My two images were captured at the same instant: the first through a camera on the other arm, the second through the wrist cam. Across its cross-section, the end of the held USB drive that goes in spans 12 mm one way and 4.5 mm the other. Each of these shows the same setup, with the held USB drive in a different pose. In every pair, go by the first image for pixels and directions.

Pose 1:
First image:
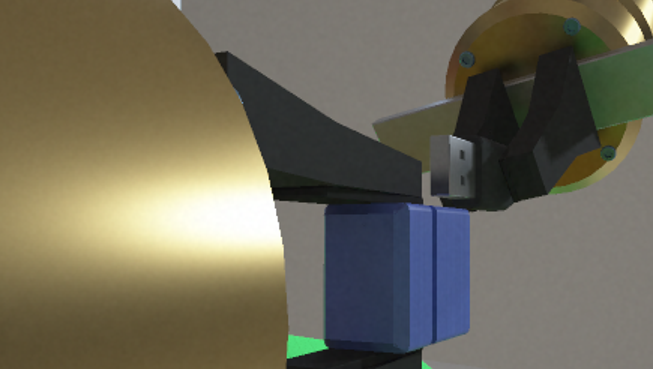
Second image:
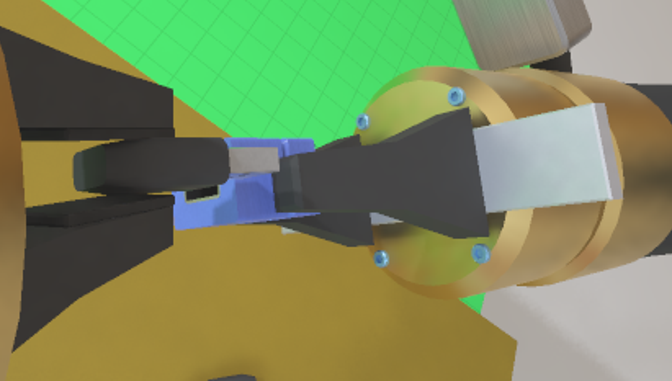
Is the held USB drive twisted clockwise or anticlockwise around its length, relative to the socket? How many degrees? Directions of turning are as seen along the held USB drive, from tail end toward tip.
1 degree clockwise
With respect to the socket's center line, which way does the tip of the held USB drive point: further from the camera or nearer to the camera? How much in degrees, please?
0 degrees
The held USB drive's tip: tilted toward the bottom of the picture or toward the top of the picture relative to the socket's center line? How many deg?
0 degrees
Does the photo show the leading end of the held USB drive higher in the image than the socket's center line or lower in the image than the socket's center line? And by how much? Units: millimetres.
21 mm higher
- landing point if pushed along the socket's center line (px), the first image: [439, 165]
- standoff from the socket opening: 0 mm

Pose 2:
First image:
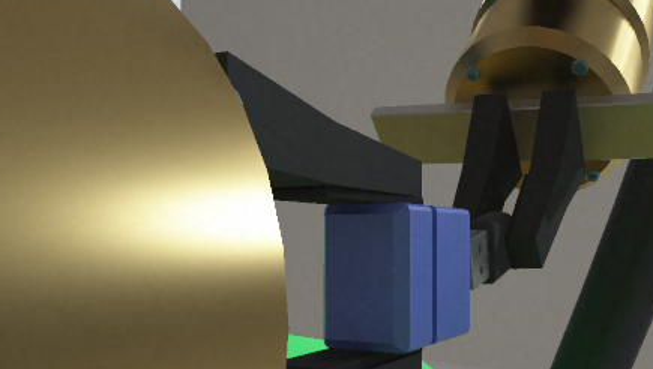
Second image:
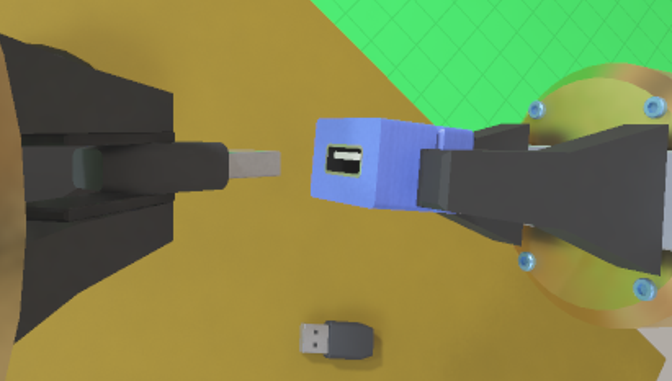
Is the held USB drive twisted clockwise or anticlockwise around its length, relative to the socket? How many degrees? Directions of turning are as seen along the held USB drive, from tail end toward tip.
1 degree anticlockwise
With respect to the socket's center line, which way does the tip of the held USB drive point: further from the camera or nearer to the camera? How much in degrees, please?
5 degrees nearer
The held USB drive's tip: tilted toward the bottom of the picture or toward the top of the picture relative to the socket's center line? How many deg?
12 degrees down
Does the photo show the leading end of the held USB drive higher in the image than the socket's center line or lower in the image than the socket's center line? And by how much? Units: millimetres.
1 mm higher
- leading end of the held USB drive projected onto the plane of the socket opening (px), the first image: [423, 268]
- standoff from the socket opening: 18 mm
